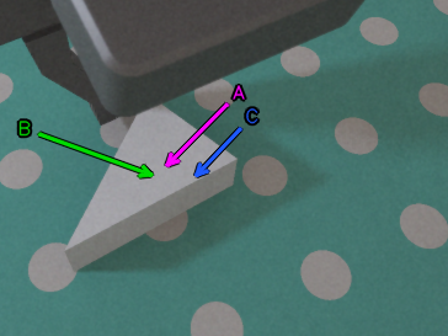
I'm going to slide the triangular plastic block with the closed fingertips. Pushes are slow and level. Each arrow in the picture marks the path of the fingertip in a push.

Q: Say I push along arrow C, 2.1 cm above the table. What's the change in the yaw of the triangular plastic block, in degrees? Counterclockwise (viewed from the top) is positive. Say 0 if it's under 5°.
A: -28
